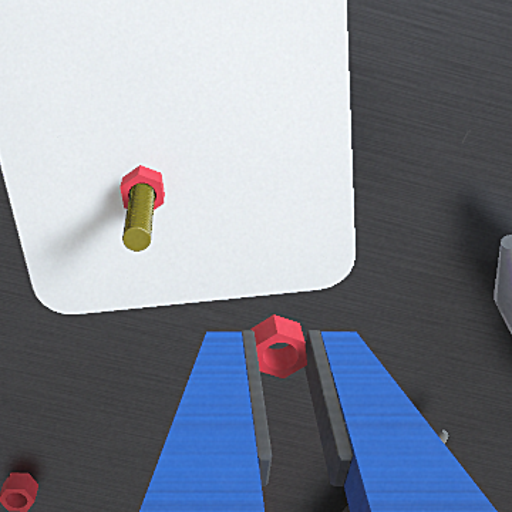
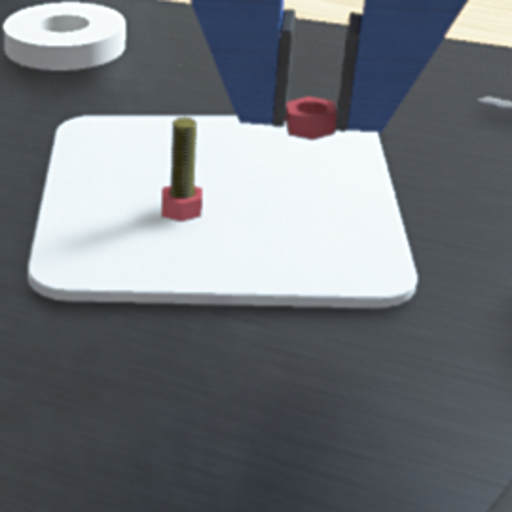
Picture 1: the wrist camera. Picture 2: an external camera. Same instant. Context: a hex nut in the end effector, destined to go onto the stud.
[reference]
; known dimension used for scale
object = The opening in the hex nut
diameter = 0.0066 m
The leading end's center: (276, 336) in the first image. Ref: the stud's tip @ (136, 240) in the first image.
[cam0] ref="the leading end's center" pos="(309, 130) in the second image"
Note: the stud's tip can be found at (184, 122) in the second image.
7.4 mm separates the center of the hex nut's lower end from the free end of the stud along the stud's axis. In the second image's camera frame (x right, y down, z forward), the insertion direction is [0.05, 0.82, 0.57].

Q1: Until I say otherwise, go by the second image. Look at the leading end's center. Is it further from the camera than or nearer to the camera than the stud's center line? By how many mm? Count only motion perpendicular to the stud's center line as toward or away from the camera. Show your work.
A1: The second image: leading end at (309, 130), stud at (184, 122)
The first image: leading end at (276, 336), stud at (136, 240)
Let g be the gap along the axis, d the offset away from the second image's camera, and s the offset to the right in the second image
s ≈ 26.7 mm
In the second image it looks -1.5 mm out along the axis: 0.91 g + 0.41 d - 0.02 s = -1.5
In the first image it looks 15.0 mm out along the axis: 0.57 g - 0.81 d - 0.17 s = 15.0
Solving: g = 7.4 mm, d = -18.9 mm
So: nearer, 18.9 mm

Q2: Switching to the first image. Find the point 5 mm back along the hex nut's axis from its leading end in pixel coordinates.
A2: (280, 355)

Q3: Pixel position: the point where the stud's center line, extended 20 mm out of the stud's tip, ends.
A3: (127, 309)

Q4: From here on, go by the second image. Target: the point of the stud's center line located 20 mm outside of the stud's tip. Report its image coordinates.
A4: (187, 36)

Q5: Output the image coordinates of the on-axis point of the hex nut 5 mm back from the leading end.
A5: (311, 107)

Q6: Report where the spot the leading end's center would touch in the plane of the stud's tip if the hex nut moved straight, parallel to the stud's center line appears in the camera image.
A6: (306, 163)

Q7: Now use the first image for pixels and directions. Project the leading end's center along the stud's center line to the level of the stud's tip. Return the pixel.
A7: (270, 309)

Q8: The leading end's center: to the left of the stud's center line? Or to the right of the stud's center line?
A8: right

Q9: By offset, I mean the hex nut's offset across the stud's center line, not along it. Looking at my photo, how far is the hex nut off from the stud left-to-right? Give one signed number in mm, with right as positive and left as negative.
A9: +26.8 mm
